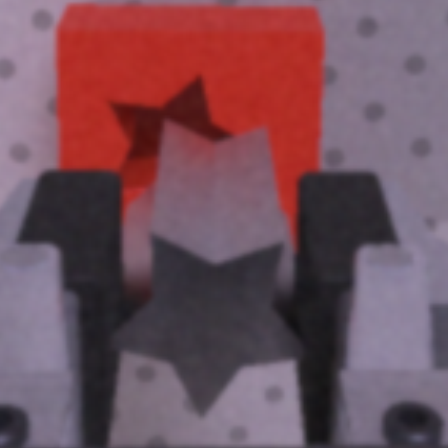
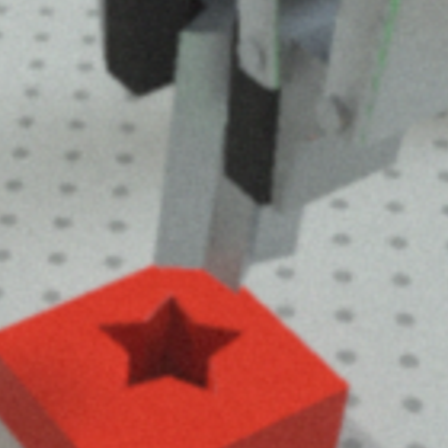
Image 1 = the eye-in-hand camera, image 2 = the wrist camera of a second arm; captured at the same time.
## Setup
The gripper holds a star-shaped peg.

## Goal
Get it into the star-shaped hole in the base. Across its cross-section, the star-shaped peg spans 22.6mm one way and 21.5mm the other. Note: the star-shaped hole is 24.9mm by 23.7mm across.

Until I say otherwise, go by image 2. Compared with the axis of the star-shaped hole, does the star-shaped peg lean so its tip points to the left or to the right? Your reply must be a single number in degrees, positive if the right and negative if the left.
-2
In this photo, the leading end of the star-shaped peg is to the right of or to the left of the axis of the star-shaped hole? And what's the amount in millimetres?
6.3 mm right
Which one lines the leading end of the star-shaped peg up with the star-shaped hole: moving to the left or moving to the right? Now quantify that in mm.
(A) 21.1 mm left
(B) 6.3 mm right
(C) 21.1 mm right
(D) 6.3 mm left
D
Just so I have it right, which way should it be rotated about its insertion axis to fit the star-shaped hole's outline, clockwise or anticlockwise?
Anticlockwise
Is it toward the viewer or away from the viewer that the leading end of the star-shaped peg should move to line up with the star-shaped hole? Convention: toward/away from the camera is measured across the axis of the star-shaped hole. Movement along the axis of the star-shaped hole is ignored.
Away
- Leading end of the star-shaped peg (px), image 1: (210,187)
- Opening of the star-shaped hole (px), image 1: (175,148)
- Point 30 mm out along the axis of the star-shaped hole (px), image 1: (168,227)
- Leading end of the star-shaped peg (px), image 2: (218,245)
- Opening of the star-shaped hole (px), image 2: (169,345)
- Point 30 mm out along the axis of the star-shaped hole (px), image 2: (181,206)
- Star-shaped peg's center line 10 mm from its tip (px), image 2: (226,193)
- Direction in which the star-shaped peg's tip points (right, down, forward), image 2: [-0.02, 0.70, 0.71]
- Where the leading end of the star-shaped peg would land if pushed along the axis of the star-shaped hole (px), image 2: (206,357)
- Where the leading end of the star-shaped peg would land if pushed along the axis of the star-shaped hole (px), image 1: (210,127)
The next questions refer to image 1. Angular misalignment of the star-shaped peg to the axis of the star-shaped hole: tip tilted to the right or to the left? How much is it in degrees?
0°
